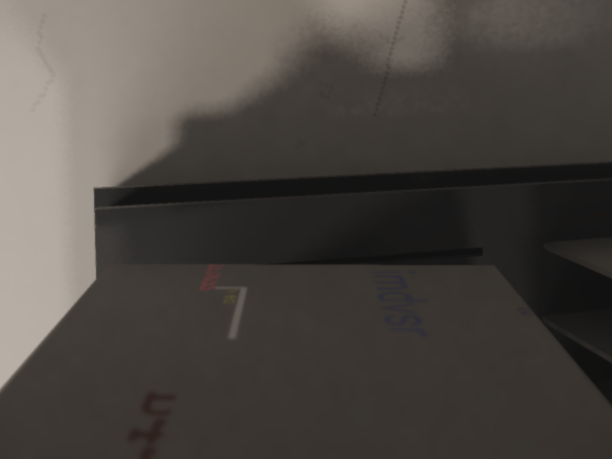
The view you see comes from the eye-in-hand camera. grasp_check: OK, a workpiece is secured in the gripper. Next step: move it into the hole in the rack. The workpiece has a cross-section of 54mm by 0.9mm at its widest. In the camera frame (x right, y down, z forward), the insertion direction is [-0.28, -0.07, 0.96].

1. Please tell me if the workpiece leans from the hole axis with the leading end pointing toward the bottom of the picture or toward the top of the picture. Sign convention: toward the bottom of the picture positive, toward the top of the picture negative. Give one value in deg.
-1
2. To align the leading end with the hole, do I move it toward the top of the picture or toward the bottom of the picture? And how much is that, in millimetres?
3.7 mm down
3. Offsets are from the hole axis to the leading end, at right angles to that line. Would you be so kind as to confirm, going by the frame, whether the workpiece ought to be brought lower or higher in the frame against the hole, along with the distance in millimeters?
Lower, 3.7 mm
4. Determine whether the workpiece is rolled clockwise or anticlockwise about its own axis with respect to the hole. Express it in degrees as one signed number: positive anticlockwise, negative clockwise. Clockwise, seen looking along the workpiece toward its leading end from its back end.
-1
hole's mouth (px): (326, 264)
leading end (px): (303, 267)
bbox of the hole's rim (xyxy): [158, 247, 478, 282]
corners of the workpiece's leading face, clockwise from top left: (119, 263), (484, 265), (484, 271), (119, 269)
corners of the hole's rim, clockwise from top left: (158, 272), (478, 247), (478, 256), (158, 282)
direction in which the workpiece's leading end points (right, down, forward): [-0.03, -0.08, 1.00]
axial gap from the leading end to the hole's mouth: 14.7 mm
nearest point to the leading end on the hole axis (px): (354, 288)
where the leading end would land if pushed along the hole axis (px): (279, 244)
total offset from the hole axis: 8.5 mm
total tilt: 14 degrees
